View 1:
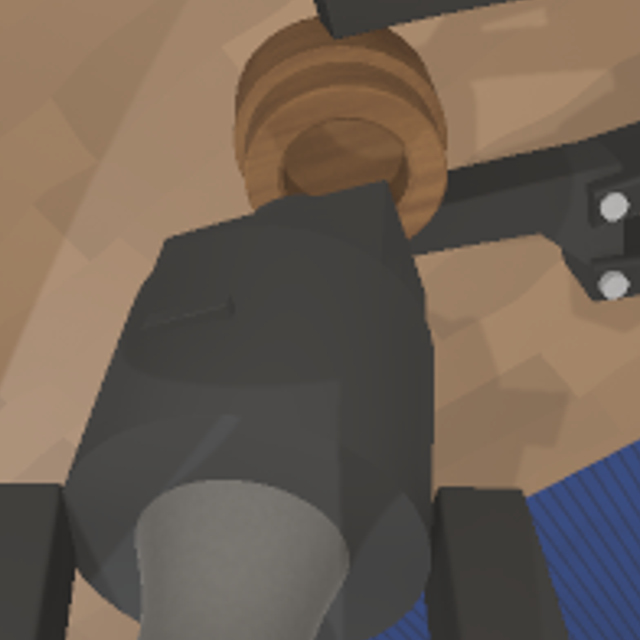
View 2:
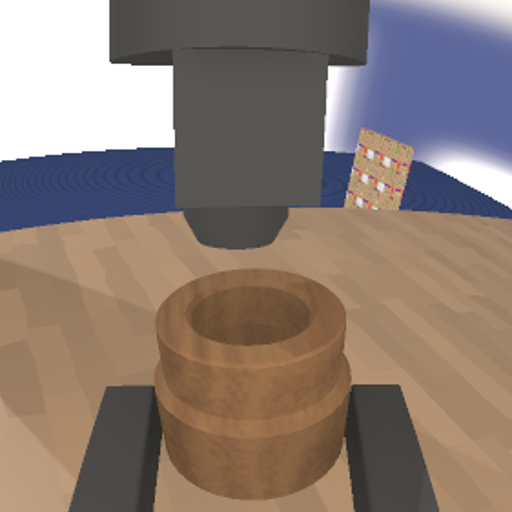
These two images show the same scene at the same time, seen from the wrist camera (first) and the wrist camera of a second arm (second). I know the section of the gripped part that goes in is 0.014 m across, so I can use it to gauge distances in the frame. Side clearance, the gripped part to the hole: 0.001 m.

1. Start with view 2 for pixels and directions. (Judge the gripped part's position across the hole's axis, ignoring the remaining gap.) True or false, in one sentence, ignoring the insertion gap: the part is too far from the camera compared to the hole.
True, it is too far from the camera.
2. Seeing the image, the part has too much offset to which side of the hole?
The left
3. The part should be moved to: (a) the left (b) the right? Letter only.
b
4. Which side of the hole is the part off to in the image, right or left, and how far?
Left, 1.6 mm
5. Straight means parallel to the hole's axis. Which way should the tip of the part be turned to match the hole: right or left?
Right
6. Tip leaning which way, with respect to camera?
Toward the camera.
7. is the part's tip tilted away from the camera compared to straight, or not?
no
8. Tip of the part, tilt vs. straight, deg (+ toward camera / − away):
7°
